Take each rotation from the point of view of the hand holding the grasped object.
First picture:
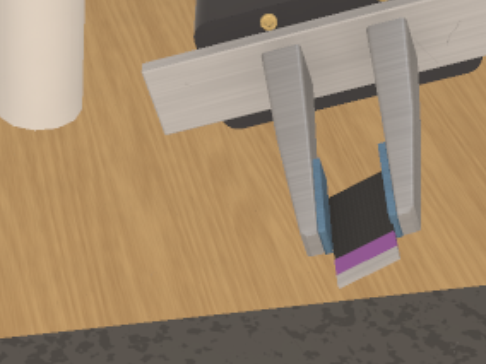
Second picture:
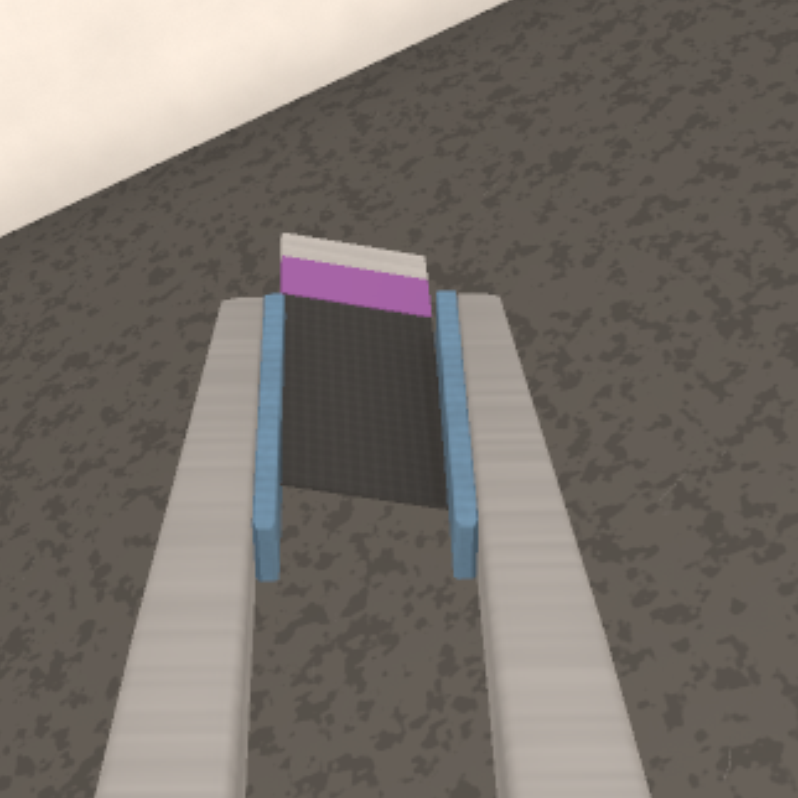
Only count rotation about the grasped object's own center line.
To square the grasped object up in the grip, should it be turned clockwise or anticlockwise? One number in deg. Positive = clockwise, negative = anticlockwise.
-15
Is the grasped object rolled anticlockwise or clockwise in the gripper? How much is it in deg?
15° clockwise
